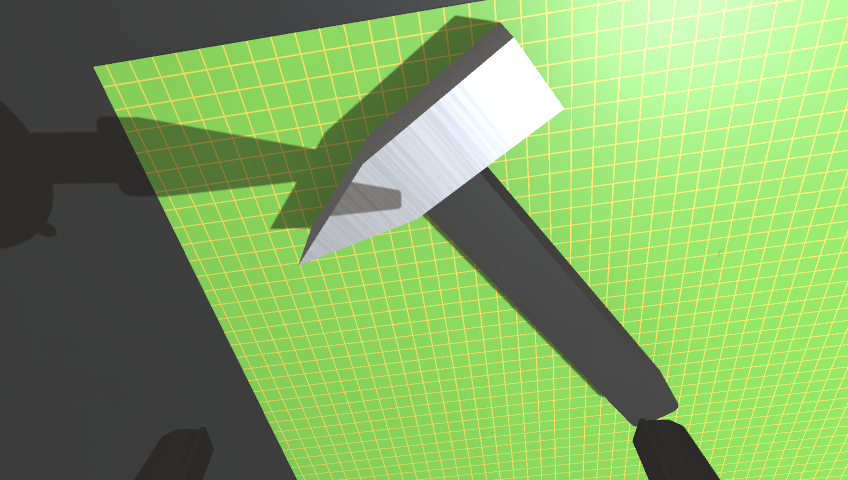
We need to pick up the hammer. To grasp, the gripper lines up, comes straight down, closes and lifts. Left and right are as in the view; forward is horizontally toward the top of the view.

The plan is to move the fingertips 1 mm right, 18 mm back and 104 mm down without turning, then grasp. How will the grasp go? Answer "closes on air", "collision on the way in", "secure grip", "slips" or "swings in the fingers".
collision on the way in

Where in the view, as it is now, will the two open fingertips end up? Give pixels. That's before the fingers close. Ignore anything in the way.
(321, 229) and (525, 225)

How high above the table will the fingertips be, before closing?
10 mm

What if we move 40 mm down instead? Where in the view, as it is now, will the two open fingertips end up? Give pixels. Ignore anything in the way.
(266, 299) and (575, 293)

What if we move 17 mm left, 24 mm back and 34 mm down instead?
(211, 385) and (503, 380)

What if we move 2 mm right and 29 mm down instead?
(262, 329) and (596, 323)

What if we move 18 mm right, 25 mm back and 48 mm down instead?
(349, 347) and (613, 342)

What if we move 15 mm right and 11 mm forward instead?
(283, 393) and (738, 385)

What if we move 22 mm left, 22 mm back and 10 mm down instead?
(146, 464) and (495, 457)
